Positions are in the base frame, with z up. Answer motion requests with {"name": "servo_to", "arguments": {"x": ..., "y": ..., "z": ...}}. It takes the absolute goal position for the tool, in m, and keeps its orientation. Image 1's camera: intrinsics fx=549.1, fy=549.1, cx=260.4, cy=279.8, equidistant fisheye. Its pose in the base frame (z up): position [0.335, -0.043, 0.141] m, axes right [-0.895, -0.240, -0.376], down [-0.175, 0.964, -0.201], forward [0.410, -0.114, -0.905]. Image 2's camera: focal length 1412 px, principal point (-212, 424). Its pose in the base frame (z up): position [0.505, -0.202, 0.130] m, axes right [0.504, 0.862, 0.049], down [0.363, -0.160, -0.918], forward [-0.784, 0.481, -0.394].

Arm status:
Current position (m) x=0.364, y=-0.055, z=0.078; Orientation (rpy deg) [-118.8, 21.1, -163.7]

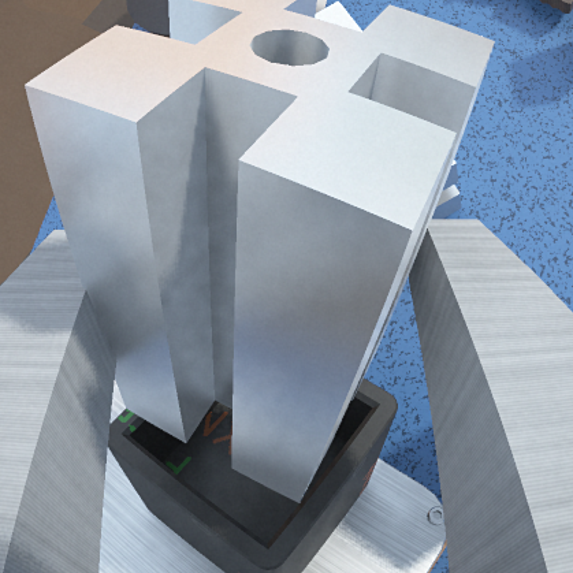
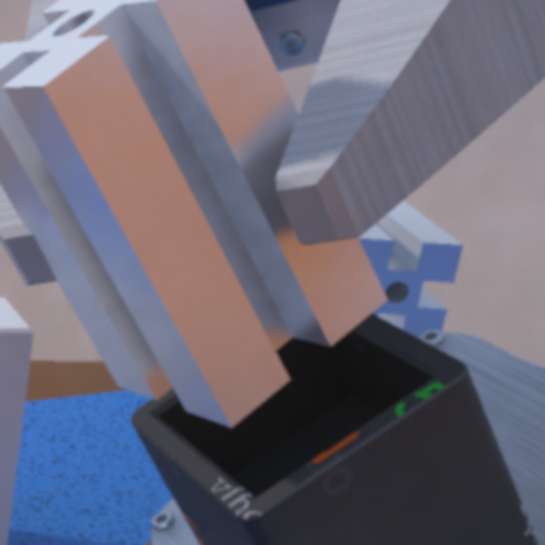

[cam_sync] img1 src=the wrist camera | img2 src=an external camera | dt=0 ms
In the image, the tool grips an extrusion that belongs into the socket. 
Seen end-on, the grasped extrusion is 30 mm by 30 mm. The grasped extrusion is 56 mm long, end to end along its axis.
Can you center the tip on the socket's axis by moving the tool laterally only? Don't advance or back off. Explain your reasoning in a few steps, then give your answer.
Now at x=0.364, y=-0.055, z=0.078
Move by x=0.001, y=0.002, z=0.001
x: 0.364 + 0.001 = 0.365
y: -0.055 + 0.002 = -0.053
z: 0.078 + 0.001 = 0.079
So: {"name": "servo_to", "arguments": {"x": 0.365, "y": -0.053, "z": 0.079}}

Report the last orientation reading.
[-118.8, 21.1, -163.7]
